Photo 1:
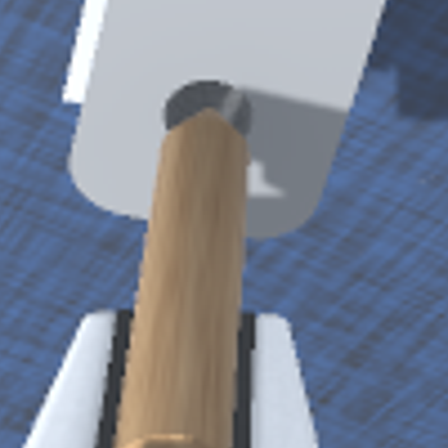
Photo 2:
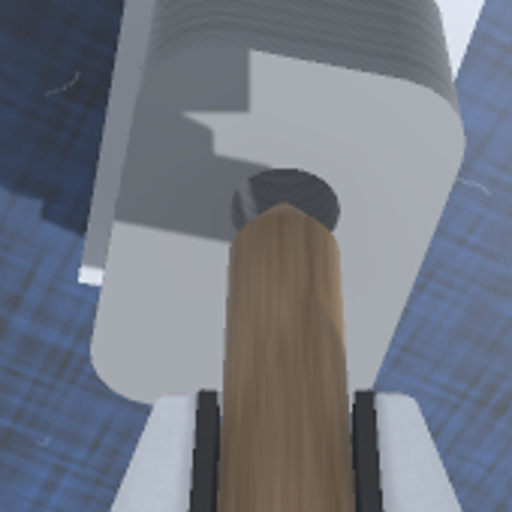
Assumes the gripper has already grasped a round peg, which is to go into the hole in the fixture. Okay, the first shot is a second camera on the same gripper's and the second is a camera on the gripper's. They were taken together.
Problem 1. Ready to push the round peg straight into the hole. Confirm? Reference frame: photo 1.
Yes. It's lined up and straight, so guide it straight in.
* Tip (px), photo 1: x=209, y=116
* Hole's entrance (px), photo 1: x=208, y=116
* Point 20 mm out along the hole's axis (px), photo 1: x=195, y=247
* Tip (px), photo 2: x=284, y=213
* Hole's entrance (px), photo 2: x=284, y=211
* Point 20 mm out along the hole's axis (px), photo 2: x=284, y=356
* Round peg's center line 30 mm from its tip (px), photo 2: x=285, y=448
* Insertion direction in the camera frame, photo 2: [0.00, -0.62, 0.78]
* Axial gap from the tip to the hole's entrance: 0 mm
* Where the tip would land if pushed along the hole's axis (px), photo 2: x=284, y=212
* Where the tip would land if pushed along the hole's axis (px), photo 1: x=209, y=116

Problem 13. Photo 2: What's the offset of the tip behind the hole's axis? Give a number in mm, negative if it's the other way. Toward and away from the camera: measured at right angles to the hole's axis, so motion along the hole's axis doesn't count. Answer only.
0
